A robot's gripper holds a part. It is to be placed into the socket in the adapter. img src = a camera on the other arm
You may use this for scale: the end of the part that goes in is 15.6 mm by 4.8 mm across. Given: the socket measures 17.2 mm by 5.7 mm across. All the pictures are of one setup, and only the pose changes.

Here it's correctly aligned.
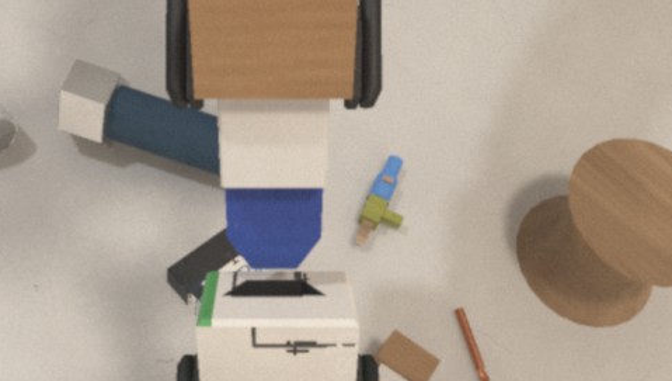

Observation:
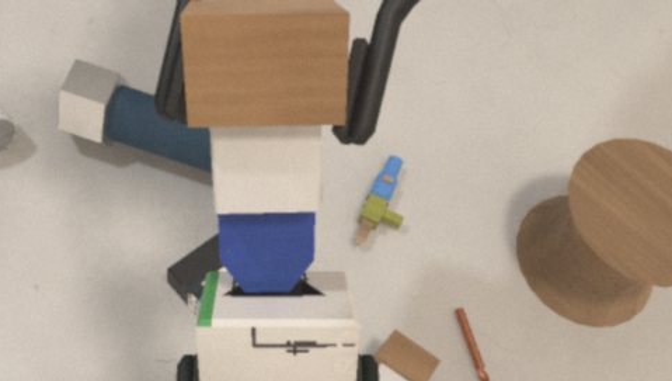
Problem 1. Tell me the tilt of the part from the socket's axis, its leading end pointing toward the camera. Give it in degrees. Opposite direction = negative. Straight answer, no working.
+1
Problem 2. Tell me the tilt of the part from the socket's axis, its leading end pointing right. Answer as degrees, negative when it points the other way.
0
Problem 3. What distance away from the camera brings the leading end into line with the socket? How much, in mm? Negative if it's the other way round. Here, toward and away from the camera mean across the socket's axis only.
+2
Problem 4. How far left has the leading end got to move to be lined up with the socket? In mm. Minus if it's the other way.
-1
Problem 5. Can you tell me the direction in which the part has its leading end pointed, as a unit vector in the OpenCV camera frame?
[0.01, 0.86, 0.51]

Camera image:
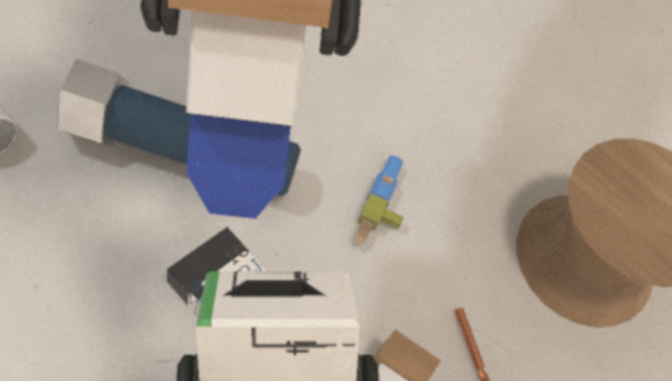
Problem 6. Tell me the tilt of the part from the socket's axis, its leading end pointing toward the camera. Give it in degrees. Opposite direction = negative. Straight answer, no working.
+5
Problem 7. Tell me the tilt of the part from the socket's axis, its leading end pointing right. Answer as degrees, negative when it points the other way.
-7
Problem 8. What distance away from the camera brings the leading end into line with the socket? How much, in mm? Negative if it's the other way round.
-1
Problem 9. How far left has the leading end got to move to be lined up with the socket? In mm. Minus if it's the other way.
-7
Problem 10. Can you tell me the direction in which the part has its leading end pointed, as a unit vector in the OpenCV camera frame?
[-0.12, 0.89, 0.43]

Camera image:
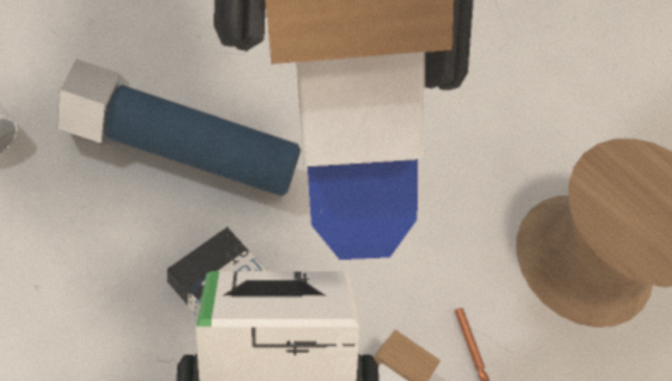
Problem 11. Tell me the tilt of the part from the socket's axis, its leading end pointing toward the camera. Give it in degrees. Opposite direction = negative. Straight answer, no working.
+2
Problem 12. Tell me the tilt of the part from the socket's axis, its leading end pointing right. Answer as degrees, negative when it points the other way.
+5
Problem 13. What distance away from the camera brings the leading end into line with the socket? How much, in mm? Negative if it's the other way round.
+9
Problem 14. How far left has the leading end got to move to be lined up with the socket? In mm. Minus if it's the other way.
+15
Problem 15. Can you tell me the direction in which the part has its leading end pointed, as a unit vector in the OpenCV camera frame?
[0.09, 0.87, 0.48]

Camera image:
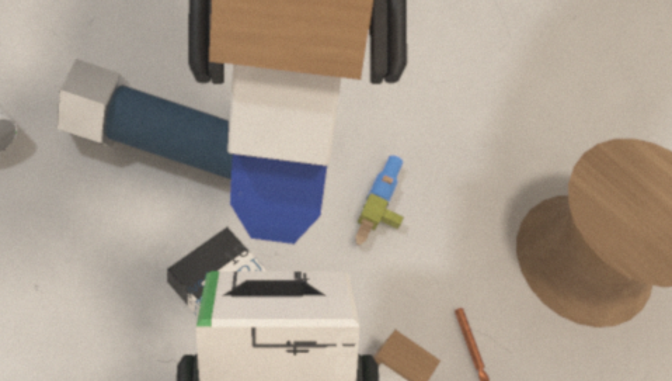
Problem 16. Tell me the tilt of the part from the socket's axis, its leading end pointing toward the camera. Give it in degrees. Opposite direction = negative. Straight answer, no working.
0
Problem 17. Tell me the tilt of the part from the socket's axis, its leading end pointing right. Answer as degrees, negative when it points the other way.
-6
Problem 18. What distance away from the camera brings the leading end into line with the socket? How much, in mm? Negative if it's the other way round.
-5
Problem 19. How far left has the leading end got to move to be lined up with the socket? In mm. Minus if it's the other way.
0
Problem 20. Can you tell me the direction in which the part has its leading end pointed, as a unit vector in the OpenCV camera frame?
[-0.10, 0.85, 0.52]

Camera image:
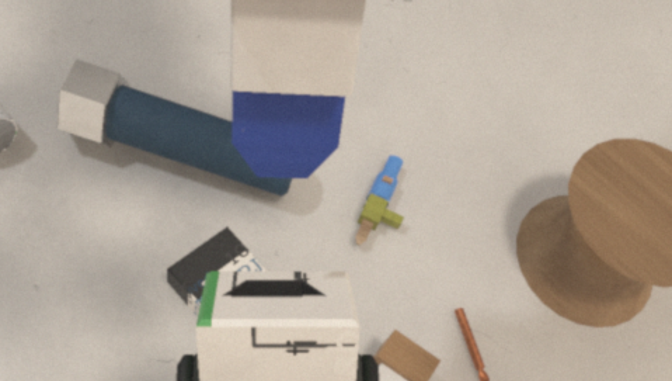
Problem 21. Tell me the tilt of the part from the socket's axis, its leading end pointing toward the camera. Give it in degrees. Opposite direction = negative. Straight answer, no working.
-14
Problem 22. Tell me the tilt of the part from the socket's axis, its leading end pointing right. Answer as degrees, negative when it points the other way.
-3
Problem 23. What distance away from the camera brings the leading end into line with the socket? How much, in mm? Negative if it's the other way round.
+4
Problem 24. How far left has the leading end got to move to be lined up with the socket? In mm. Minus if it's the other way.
+1
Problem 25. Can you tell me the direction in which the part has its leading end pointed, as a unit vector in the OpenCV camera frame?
[-0.06, 0.70, 0.71]

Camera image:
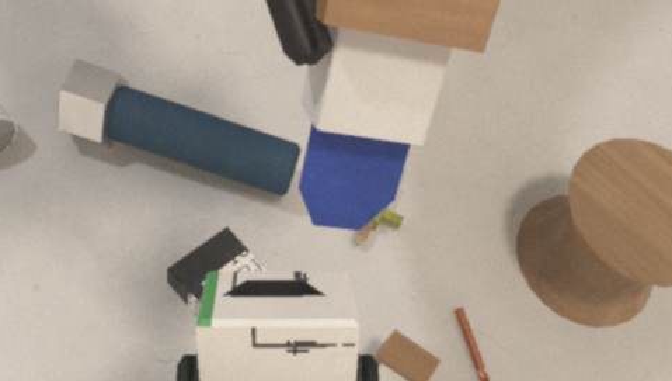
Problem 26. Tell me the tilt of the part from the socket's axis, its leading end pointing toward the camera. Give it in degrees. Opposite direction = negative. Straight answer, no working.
0
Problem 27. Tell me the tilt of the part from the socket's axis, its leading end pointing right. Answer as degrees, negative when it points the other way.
-11
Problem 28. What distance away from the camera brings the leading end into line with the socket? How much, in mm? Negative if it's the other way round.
+3
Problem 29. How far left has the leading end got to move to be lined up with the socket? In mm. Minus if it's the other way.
+10
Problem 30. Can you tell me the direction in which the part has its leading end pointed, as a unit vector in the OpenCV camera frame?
[-0.18, 0.83, 0.52]
